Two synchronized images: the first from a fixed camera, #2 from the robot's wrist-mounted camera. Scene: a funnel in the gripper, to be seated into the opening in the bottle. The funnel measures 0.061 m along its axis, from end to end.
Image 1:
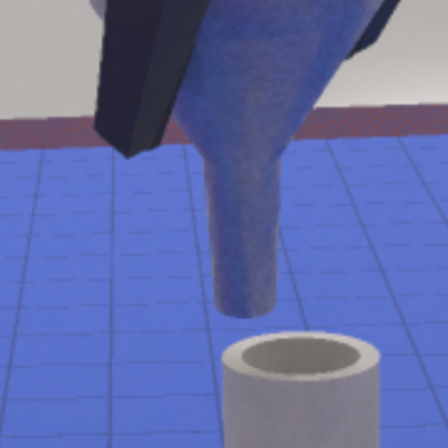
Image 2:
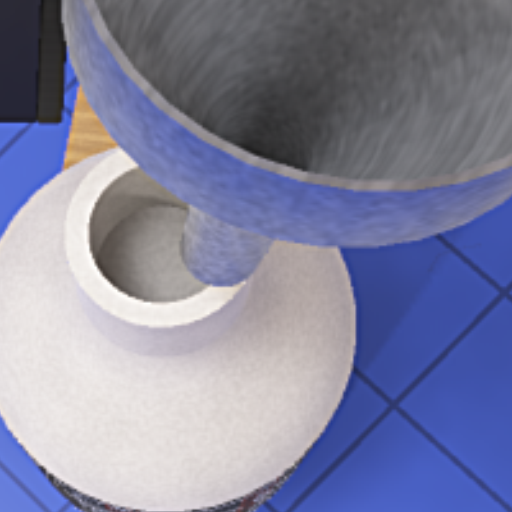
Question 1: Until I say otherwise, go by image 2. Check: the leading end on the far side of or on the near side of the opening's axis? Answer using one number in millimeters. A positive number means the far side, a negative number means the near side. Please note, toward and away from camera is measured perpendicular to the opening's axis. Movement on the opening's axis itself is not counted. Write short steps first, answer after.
Image 2: leading end at (220, 249), opening at (161, 232)
Image 1: leading end at (245, 304), opening at (300, 355)
Let g be the gap along the axis, d the offset away from image 2's camera, and s the offset to the right in image 2
s ≈ 7.2 mm
In image 2 it looks -2.3 mm out along the axis: 0.3 g + 0.95 d - 0.07 s = -2.3
In image 1 it looks 8.0 mm out along the axis: 0.95 g - 0.22 d - 0.22 s = 8.0
Solving: g = 9.0 mm, d = -4.7 mm
So: -4.7

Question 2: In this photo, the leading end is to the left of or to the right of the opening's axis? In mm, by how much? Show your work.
Leading end at (220, 249), opening at (161, 232)
Gap along the axis ≈ 9.0 mm
Pushed straight in, it lands at (217, 270)
Its miss has a component of 58.1 px right
Scale that way ≈ 8.04 px/mm
Offset = 58.1 / 8.04 = 7.2 mm
So: Right, 7.2 mm

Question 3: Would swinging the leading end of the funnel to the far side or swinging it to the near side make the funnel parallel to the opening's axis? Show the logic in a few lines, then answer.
Leading end at (220, 249)
50 mm back along its center line: (321, 13)
If it were straight, that would be at (242, 77)
The difference has a component of 68.9 px to the far side
At about 11.31 px/mm, that's 68.9 / 11.31 = 6.1 mm
Its top leans asin(6.1 / 50) = 7° that way, so its leading end points to the near side
So: Far side

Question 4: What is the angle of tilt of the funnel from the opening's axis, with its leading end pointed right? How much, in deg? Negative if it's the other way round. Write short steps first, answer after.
Leading end at (220, 249)
50 mm back along its center line: (321, 13)
If it were straight, that would be at (242, 77)
The difference has a component of 77.7 px right
At about 12.38 px/mm, that's 77.7 / 12.38 = 6.3 mm
Its top leans asin(6.3 / 50) = 7° that way, so its leading end points left
So: -7

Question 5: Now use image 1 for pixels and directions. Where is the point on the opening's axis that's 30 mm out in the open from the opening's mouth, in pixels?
(298, 169)

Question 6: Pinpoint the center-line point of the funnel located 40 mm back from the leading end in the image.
(239, 62)

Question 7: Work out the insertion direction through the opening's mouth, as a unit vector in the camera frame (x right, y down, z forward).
[0.05, 0.96, 0.27]

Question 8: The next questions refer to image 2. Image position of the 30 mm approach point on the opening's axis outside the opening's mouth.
(159, 147)

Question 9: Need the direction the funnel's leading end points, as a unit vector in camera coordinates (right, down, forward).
[0.00, 0.31, 0.95]

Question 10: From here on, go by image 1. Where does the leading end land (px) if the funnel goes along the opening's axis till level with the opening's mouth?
(246, 359)

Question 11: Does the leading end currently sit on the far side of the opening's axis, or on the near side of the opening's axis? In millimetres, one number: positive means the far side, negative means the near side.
-1.8

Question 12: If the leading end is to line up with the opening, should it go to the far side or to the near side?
Far side
